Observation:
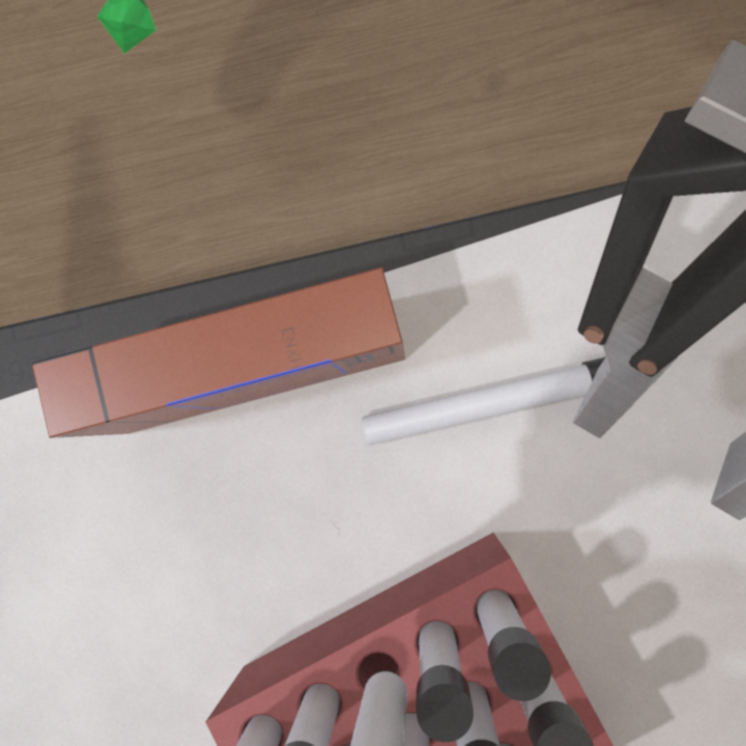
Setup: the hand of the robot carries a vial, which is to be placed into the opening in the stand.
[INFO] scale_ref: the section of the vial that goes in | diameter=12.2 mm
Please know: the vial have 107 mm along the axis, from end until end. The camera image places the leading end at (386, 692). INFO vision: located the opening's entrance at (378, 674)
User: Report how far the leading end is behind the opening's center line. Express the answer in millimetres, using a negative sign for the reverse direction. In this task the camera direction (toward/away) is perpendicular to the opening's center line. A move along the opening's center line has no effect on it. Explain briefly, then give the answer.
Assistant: Leading end at (386, 692), opening at (378, 674)
Gap along the axis ≈ 38.0 mm
Pushed straight in, it lands at (390, 651)
Its miss has a component of 25.0 px toward the viewer
Scale that way ≈ 3.05 px/mm
Offset = 25.0 / 3.05 = 8.2 mm
=> -8.2
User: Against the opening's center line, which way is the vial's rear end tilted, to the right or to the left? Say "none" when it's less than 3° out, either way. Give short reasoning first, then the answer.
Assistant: Leading end at (386, 692)
30 mm back along its center line: (378, 737)
If it were straight, that would be at (381, 736)
The difference has a component of 3.2 px to the left
At about 4.1 px/mm, that's 3.2 / 4.1 = 0.8 mm
Its rear end leans asin(0.8 / 30) = 2° that way, so its leading end points to the right
=> none
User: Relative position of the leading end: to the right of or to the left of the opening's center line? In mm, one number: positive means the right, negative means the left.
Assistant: 2.9
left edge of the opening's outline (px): (357, 671)
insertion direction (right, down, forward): [0.05, 0.06, 1.00]
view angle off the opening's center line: 19°
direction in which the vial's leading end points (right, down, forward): [0.08, 0.06, 1.00]
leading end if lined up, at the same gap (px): (372, 720)
